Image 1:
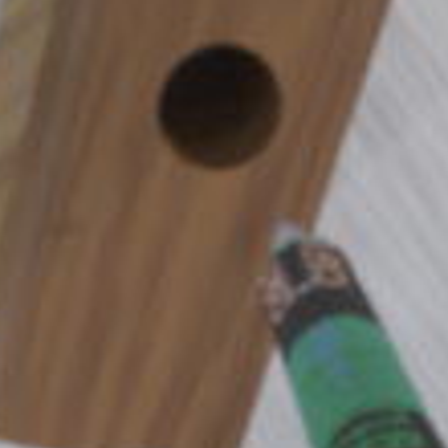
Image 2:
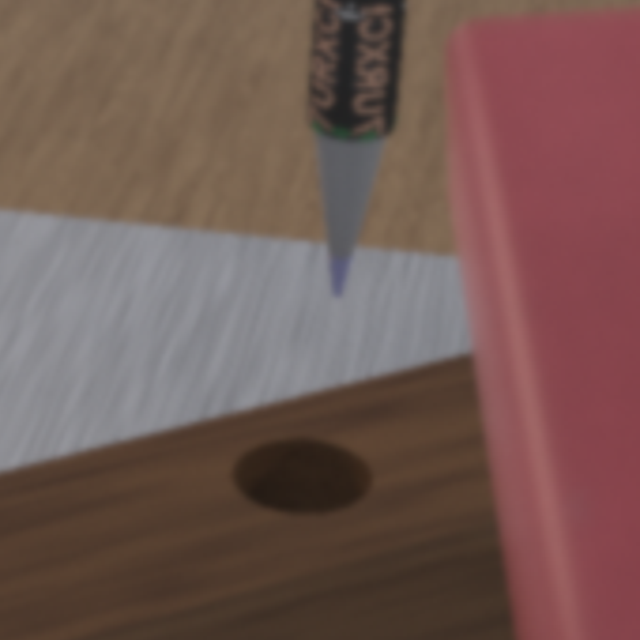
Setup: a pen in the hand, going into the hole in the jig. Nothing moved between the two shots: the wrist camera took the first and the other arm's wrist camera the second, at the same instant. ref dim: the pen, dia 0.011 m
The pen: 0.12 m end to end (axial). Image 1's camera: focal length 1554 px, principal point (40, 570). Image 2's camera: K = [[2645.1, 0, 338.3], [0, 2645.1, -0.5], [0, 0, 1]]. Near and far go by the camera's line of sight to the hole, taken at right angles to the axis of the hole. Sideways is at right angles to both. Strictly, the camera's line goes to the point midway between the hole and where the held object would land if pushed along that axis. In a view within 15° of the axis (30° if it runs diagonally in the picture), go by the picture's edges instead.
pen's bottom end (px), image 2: (337, 294)
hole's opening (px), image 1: (219, 108)
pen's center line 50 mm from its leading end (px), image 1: (337, 357)
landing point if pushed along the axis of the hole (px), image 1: (260, 187)

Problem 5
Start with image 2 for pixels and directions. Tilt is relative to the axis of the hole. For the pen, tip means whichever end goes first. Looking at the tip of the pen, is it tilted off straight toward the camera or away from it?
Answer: Away

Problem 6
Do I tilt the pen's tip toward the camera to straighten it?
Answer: Yes.
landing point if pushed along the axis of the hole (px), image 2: (330, 425)
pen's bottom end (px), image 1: (282, 226)

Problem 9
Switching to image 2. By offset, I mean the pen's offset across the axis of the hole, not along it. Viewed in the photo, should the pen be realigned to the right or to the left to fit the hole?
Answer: Left

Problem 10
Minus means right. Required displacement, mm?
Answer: 3.2 mm
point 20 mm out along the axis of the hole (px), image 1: (240, 143)
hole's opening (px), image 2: (302, 475)
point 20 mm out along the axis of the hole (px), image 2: (309, 333)

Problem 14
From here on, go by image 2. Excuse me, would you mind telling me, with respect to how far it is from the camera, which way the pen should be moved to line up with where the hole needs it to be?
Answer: Nearer the camera
